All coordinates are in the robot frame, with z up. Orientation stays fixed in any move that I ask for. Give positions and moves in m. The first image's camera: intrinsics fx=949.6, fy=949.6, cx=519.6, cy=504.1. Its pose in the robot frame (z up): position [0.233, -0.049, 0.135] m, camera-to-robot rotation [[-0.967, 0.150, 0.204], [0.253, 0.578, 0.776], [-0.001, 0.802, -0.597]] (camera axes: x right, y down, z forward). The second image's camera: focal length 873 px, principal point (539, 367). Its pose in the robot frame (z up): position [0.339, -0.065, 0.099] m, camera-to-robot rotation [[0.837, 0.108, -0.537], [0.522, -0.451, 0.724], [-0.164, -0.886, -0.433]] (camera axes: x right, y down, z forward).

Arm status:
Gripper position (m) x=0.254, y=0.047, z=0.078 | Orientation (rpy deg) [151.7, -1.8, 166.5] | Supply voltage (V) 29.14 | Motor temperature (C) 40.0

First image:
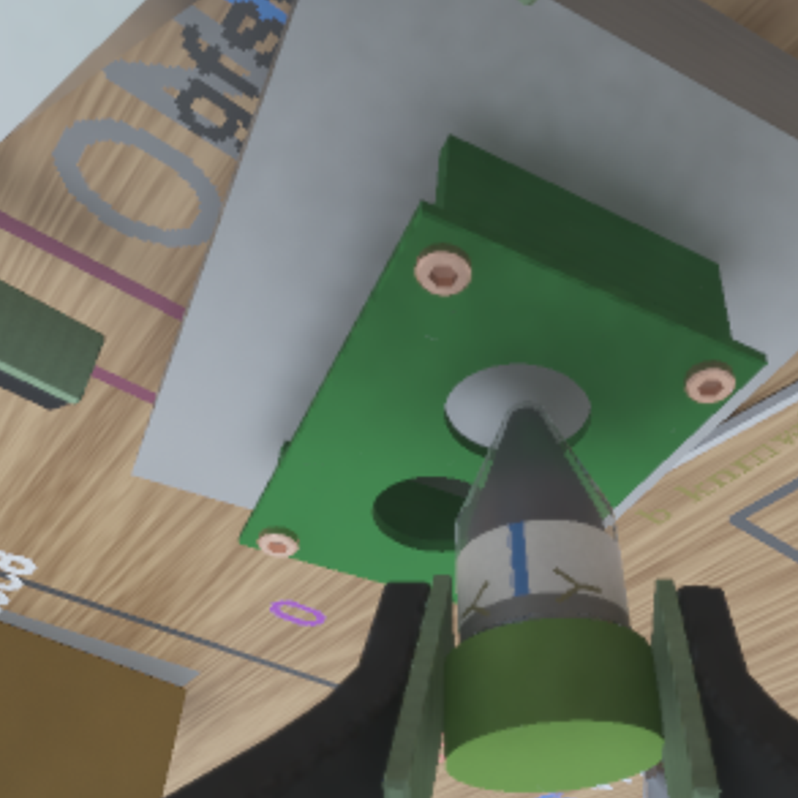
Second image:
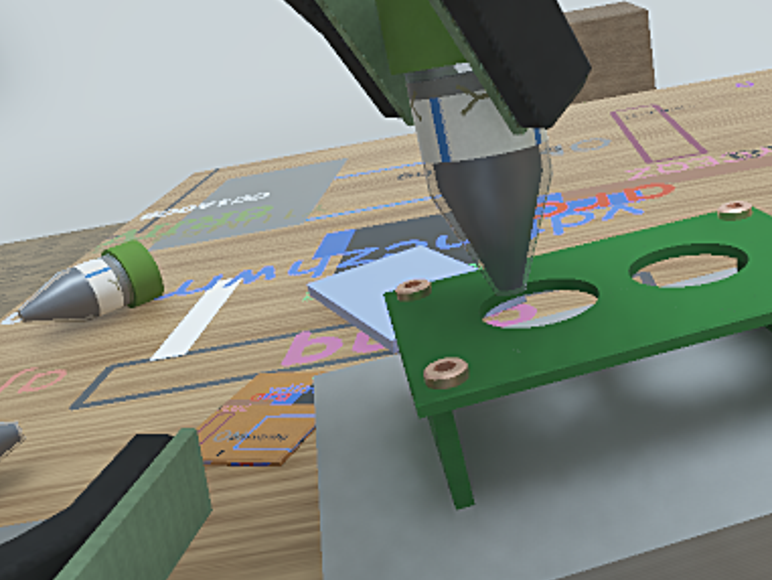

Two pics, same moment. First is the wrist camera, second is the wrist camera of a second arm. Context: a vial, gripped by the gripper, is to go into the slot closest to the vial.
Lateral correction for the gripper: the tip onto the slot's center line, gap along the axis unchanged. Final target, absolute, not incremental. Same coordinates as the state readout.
x=0.256, y=0.051, z=0.078
